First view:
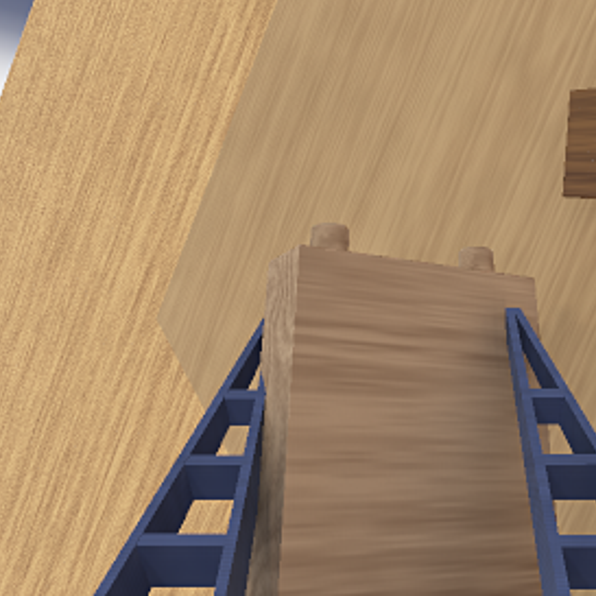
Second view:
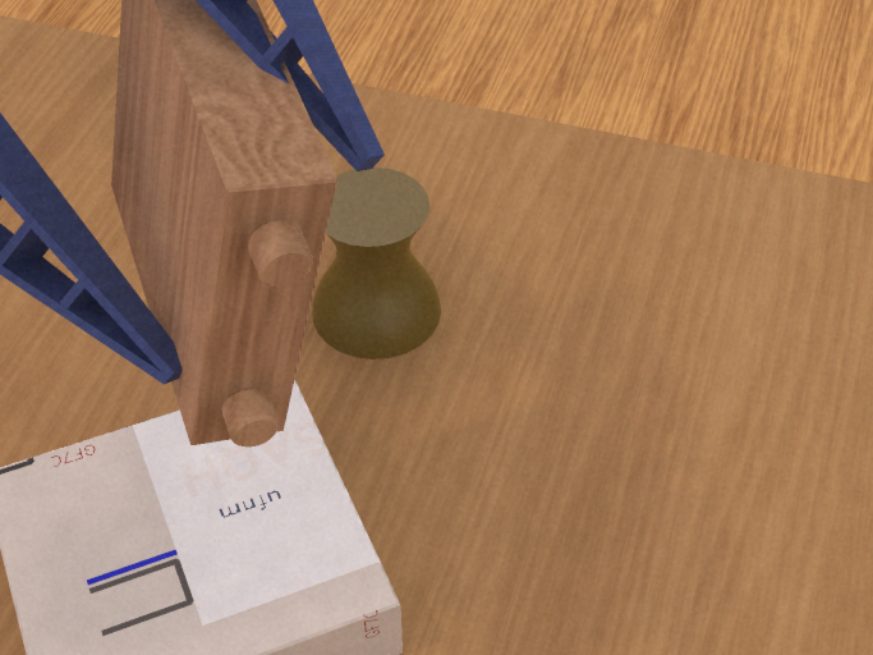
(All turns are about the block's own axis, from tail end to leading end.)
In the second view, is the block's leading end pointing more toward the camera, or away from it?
Toward
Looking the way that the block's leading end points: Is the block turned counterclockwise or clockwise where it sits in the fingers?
Clockwise
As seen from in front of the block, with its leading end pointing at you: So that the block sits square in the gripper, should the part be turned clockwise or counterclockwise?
Clockwise
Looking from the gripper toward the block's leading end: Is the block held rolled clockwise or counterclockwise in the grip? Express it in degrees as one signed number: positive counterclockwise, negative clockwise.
-31
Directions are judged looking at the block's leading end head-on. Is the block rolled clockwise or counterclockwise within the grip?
Counterclockwise
